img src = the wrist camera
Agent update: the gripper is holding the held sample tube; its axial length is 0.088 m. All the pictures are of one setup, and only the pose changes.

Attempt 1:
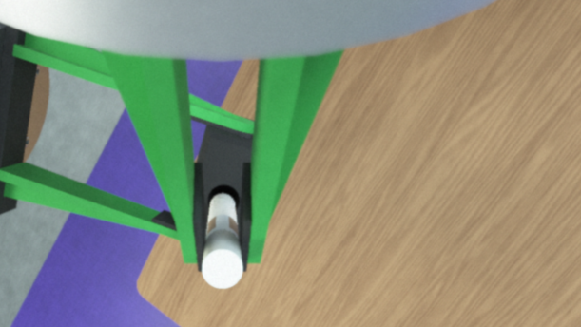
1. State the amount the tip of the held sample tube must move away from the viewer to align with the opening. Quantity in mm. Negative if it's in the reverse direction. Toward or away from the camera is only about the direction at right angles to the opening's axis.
-1.8
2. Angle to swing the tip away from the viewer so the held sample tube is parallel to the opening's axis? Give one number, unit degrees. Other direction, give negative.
-6
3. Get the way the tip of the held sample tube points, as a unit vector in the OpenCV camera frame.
[0.00, -0.29, 0.96]

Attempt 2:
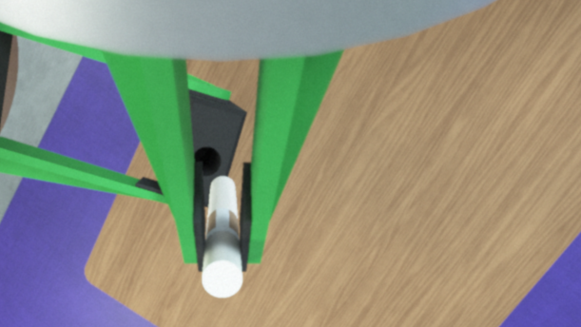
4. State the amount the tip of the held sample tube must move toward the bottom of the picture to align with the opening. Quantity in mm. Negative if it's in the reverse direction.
-4.8
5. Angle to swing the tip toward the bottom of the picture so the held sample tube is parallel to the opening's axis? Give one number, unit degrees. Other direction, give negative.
0
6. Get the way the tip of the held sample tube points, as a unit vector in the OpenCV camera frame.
[0.00, -0.40, 0.92]

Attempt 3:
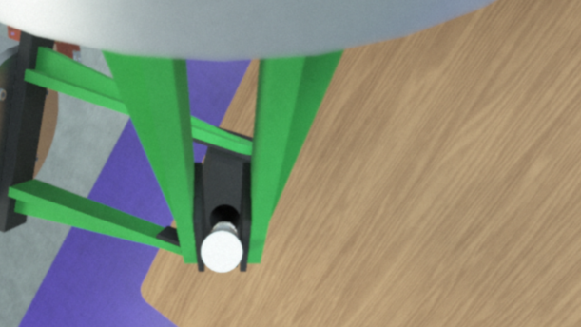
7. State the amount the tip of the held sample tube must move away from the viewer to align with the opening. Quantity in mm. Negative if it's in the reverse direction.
-3.1
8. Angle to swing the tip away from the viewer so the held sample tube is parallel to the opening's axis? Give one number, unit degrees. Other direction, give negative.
-17
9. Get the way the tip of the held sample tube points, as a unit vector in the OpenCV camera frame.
[0.01, -0.12, 0.99]

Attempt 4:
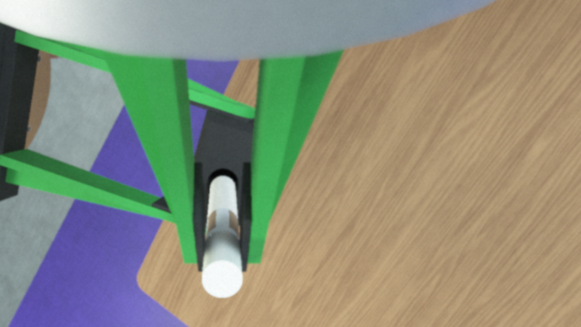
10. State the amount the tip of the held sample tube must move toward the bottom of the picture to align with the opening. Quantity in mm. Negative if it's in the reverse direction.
0.0
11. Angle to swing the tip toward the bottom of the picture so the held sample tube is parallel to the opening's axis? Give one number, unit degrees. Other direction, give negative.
0
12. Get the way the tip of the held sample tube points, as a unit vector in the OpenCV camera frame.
[0.00, -0.40, 0.92]

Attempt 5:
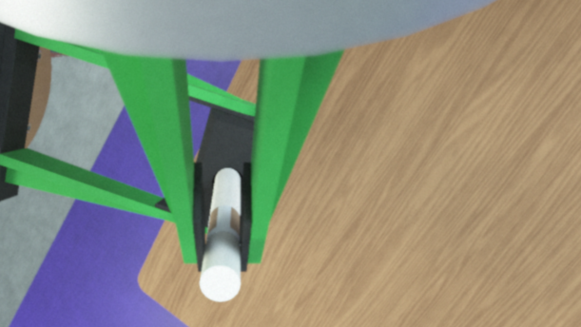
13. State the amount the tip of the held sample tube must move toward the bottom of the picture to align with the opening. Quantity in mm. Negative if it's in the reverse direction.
+1.9
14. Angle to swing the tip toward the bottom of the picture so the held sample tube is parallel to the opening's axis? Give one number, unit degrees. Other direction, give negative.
+3
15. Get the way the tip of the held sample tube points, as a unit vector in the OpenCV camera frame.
[0.03, -0.44, 0.90]

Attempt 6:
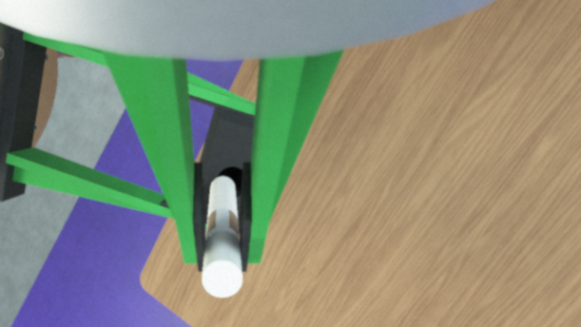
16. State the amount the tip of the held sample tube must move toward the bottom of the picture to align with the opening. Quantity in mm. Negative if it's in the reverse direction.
-1.1
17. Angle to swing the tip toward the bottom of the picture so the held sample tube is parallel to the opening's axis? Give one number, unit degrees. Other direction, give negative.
0
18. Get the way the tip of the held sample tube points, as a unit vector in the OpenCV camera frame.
[0.00, -0.40, 0.92]

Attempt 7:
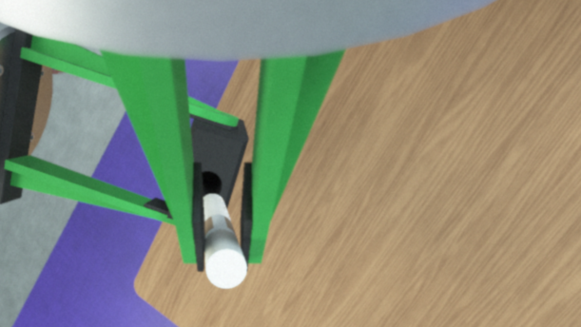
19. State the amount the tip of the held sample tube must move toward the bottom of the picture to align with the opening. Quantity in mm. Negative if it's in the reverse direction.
-1.7
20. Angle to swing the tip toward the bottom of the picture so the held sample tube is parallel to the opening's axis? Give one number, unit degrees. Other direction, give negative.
-5
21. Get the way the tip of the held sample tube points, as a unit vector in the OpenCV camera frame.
[-0.06, -0.29, 0.95]

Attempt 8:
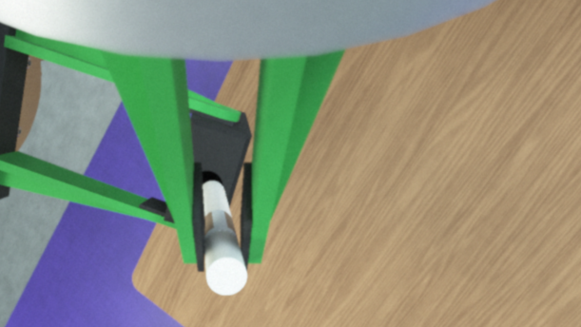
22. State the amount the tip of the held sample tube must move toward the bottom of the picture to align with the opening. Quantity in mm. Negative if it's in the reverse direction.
0.0
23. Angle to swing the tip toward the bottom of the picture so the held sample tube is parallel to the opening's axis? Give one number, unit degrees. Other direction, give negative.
-2
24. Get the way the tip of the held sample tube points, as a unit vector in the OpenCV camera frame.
[-0.06, -0.37, 0.93]
